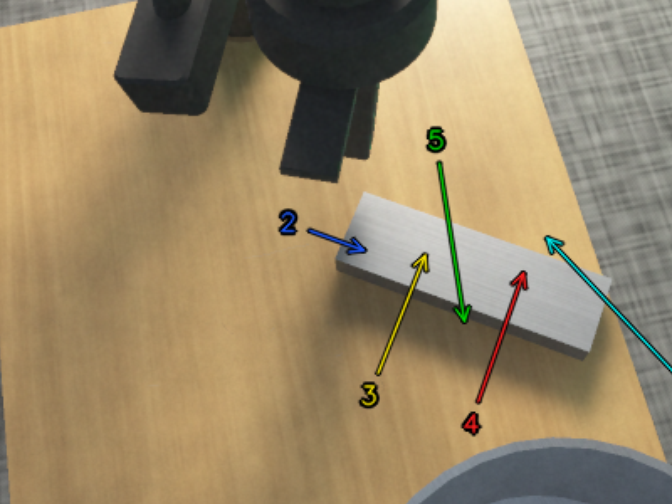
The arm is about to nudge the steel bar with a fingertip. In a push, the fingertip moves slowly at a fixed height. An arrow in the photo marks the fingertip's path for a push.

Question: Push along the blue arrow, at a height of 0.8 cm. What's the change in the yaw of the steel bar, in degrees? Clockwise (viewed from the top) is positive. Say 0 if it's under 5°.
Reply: 0
